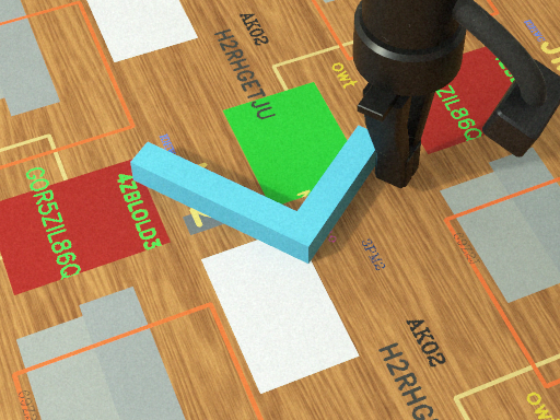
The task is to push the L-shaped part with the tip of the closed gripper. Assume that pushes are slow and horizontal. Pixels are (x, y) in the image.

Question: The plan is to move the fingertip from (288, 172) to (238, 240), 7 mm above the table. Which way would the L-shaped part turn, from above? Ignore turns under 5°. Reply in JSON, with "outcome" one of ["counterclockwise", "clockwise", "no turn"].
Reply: {"outcome": "no turn"}
